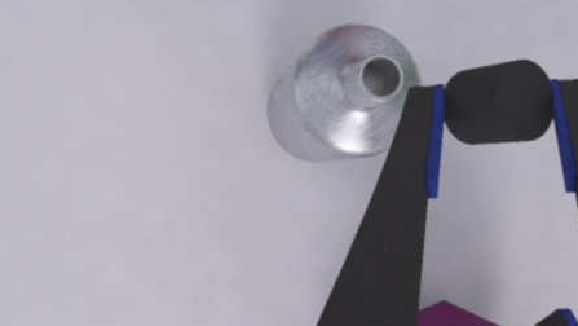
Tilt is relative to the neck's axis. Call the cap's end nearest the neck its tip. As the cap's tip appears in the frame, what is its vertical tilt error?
Tip tilted up
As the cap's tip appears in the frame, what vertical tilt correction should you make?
Tip tilted down
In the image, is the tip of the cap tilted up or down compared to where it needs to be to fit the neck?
up
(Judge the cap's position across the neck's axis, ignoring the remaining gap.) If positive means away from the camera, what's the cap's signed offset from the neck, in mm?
+5.6 mm
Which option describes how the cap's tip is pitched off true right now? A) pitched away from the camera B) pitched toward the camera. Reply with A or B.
B
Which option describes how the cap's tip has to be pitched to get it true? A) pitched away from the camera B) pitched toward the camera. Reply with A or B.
A
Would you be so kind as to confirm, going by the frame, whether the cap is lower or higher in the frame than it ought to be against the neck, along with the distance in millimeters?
Lower, 16.3 mm
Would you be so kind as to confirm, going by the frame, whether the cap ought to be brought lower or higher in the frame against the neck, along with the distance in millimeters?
Higher, 16.3 mm
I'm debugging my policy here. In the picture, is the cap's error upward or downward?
Downward
